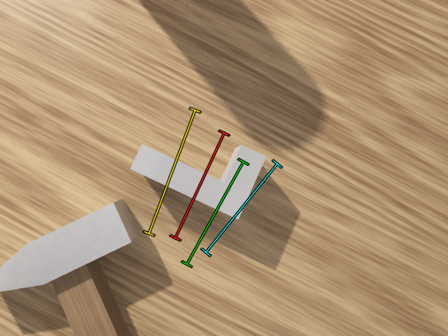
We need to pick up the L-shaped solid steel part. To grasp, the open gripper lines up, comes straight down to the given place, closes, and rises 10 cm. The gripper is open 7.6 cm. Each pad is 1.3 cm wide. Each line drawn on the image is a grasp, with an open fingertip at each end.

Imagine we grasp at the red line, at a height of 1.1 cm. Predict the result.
It's held firmly, and lifts cleanly.
